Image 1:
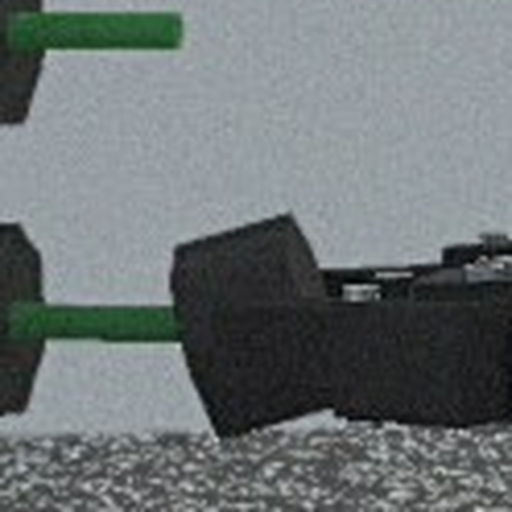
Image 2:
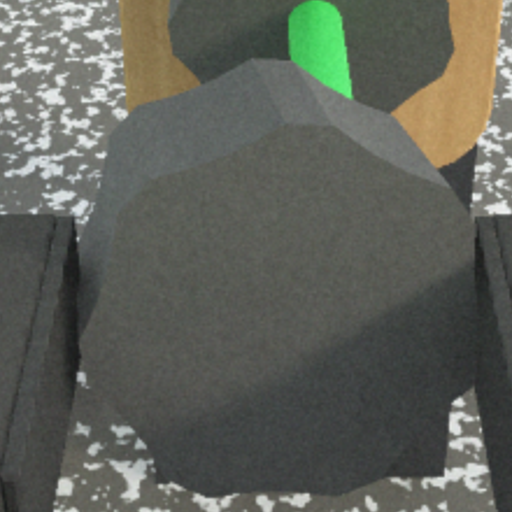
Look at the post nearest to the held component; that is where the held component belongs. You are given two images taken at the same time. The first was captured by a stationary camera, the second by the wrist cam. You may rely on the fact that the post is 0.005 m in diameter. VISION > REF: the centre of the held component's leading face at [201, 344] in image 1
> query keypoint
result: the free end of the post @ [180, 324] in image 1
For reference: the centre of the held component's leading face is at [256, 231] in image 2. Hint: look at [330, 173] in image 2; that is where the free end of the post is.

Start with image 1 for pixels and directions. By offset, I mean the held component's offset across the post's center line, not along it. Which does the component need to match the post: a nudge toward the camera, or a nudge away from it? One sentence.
It needs a nudge away from the camera.
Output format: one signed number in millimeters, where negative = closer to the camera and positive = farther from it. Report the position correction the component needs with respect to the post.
5.7
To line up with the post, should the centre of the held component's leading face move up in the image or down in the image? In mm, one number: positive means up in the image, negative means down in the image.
2.7
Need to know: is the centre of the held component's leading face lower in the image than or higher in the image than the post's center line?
Lower
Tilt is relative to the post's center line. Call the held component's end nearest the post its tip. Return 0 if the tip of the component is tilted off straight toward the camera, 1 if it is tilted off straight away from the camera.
0
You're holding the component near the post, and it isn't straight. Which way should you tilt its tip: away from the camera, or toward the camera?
away
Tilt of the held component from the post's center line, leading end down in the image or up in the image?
Down
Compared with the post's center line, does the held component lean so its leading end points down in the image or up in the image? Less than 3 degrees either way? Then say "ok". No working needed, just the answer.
Down
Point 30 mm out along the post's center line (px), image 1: [392, 327]
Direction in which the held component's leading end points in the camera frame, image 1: [-0.96, 0.29, 0.06]
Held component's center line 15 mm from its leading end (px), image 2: [286, 314]
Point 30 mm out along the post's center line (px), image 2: [361, 459]
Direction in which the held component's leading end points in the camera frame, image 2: [-0.15, -0.30, 0.94]
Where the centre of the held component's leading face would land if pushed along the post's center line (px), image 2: [255, 194]
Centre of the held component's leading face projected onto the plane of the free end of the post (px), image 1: [167, 344]
